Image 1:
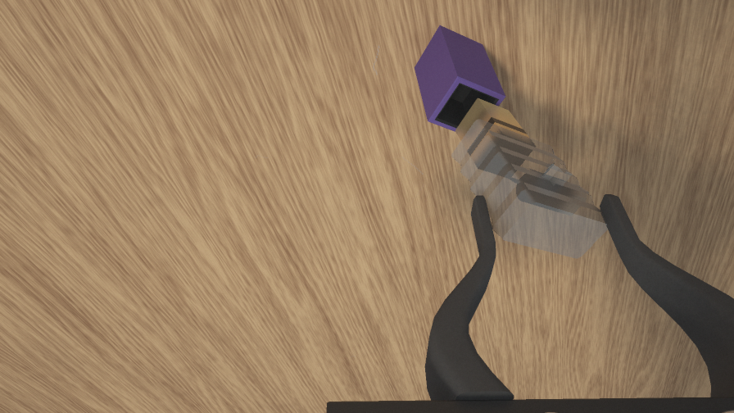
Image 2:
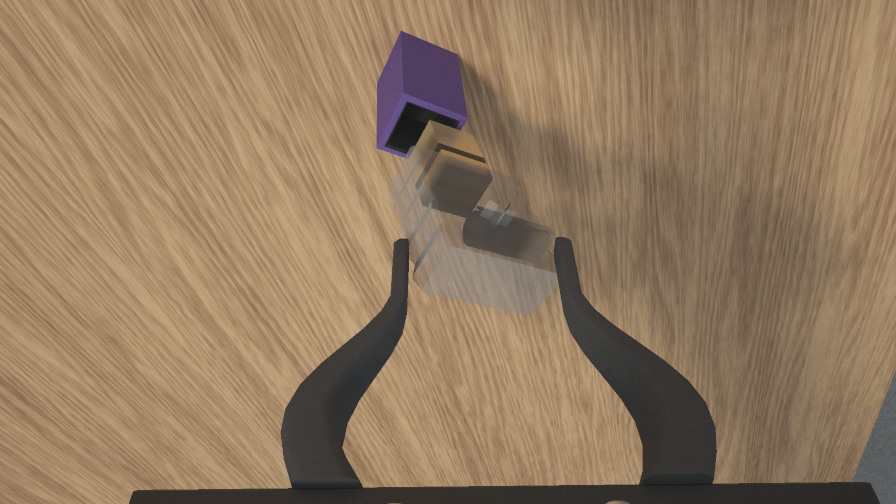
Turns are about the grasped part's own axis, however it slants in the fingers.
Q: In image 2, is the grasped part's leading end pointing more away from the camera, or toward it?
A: Away
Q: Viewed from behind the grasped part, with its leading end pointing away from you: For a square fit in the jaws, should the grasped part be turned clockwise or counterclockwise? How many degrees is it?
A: Counterclockwise, 28 degrees
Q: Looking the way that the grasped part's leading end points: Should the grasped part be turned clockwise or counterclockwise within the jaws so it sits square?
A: Counterclockwise
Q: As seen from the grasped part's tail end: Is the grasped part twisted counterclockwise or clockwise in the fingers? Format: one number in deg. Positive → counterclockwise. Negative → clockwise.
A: -28
